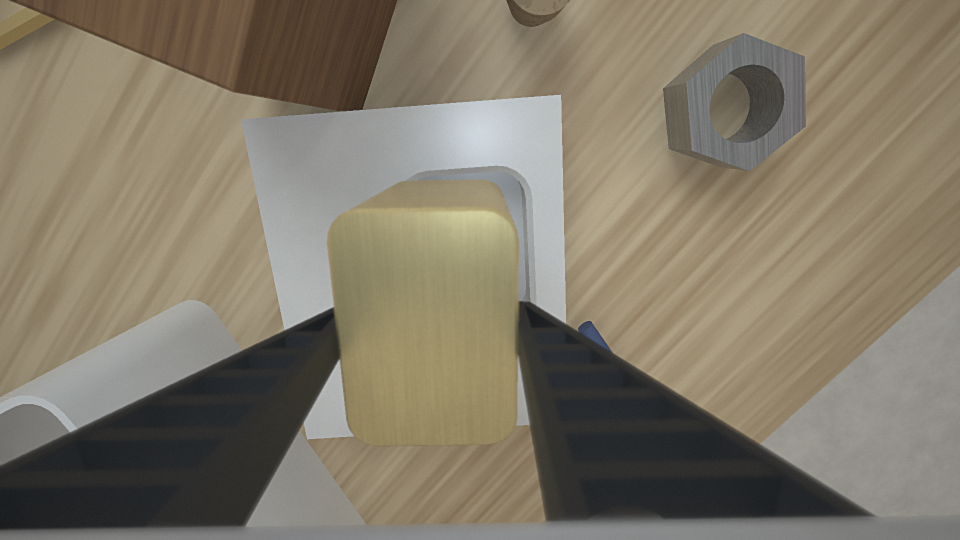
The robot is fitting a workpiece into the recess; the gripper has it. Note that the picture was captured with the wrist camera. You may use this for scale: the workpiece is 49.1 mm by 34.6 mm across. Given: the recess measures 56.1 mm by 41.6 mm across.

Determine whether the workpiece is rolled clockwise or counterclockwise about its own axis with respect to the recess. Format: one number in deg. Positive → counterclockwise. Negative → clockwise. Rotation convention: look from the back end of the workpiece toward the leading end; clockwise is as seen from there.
-3
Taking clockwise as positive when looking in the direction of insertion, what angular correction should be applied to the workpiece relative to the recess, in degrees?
-3°
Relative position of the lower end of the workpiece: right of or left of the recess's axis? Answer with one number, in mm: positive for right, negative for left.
-6
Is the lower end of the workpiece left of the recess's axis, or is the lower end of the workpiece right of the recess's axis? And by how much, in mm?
left, 6 mm
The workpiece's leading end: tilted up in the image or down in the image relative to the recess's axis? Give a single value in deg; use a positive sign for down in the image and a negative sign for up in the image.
0
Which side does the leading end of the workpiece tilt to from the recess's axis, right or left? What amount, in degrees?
0°
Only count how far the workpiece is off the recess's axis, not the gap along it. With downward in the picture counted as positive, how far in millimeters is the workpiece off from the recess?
-3 mm
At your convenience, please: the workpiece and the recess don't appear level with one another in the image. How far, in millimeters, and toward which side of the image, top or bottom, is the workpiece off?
Toward the top, 3 mm
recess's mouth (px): (468, 256)
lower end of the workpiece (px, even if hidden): (447, 260)
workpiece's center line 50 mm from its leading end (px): (430, 324)
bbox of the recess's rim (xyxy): [399, 169, 532, 334]
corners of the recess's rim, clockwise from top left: (399, 179), (525, 169), (532, 327), (417, 334)
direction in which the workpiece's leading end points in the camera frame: [0.00, -0.28, 0.96]
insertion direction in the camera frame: [0.00, -0.28, 0.96]
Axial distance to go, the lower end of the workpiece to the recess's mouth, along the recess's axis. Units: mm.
Can't tell exactly from nearly end-on: roughly 7 to 24 mm. A side view would help.
